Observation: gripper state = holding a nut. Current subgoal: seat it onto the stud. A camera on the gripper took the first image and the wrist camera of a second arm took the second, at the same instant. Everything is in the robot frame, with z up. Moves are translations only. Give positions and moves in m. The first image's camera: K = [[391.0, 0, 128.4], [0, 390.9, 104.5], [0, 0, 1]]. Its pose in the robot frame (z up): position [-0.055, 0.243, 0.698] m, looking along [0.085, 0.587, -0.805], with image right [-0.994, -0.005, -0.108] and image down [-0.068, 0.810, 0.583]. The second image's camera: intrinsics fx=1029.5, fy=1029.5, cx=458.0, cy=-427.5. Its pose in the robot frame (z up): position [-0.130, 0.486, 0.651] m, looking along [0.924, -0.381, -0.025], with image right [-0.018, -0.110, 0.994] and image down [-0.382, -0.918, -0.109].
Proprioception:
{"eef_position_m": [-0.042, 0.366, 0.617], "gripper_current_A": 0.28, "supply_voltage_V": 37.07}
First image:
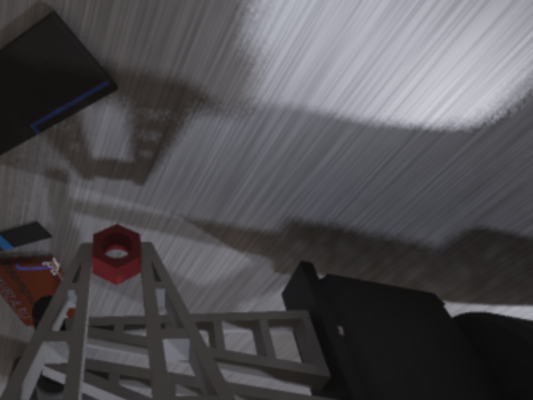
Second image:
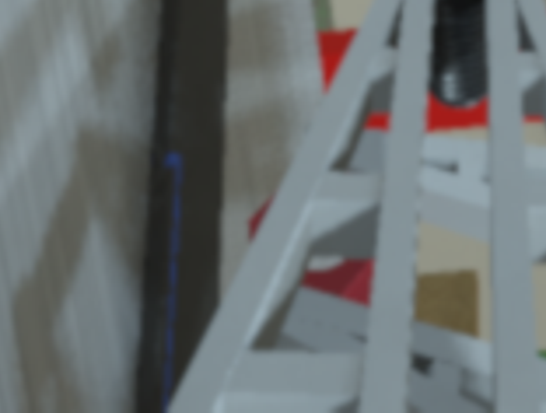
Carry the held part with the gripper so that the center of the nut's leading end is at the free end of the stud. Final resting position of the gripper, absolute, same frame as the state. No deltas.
[-0.023, 0.366, 0.635]
